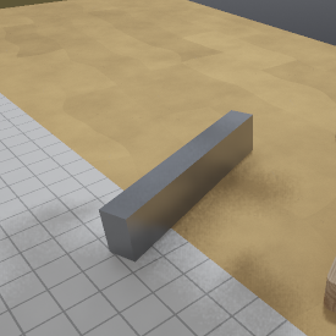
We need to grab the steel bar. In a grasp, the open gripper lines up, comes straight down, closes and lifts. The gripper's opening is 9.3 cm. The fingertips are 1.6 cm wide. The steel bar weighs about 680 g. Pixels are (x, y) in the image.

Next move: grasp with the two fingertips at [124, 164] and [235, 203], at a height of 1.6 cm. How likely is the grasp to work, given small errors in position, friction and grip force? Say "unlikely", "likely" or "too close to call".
likely
